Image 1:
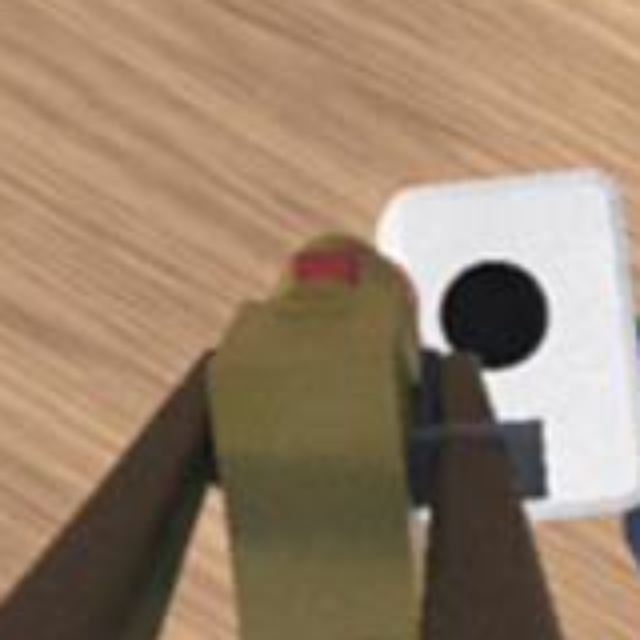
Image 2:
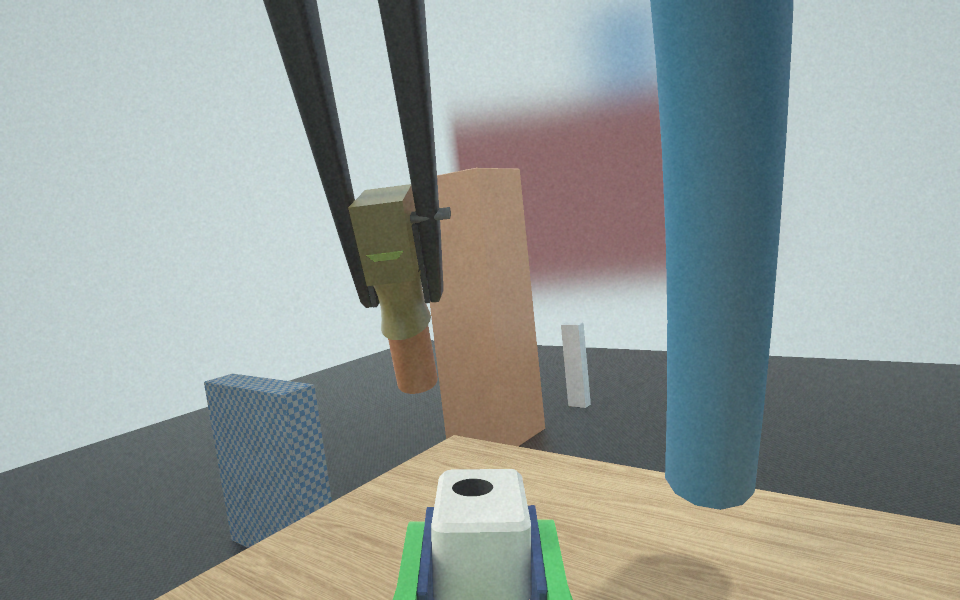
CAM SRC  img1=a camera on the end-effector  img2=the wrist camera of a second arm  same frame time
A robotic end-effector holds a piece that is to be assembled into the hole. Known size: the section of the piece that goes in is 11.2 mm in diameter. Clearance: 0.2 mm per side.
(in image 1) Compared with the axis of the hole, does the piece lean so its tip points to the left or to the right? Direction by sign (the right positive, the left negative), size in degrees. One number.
5

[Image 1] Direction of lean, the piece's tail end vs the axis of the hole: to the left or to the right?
left

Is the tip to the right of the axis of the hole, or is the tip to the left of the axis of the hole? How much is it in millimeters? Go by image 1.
left, 15 mm

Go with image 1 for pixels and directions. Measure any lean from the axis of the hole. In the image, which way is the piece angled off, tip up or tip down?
Tip up

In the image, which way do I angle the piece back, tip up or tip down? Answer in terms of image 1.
Tip down

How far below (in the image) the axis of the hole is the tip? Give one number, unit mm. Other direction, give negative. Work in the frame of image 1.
0
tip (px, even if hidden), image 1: (358, 307)
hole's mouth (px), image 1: (494, 315)
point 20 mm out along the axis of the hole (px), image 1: (512, 311)
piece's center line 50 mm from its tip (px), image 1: (319, 492)
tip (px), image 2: (418, 383)
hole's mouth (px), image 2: (472, 487)
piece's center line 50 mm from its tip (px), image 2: (384, 207)
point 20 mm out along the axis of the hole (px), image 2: (471, 418)
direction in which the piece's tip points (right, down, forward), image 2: [0.12, 0.92, 0.37]
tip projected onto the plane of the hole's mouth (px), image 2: (420, 485)
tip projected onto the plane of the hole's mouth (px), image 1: (350, 314)
